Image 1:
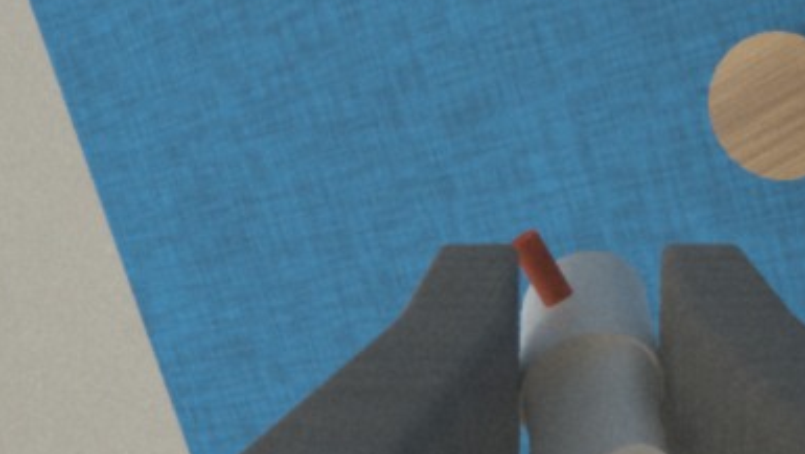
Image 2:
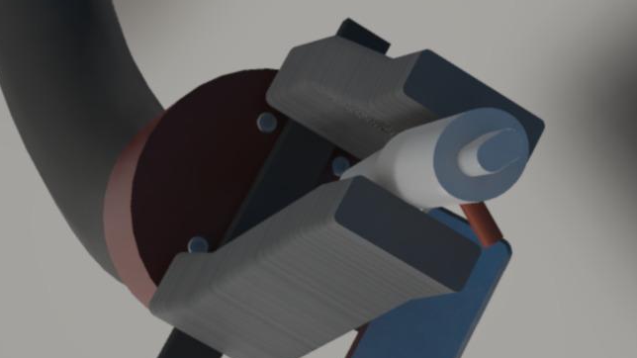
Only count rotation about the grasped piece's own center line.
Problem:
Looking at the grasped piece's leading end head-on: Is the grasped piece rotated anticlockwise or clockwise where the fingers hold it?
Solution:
clockwise

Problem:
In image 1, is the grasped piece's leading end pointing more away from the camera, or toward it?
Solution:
away
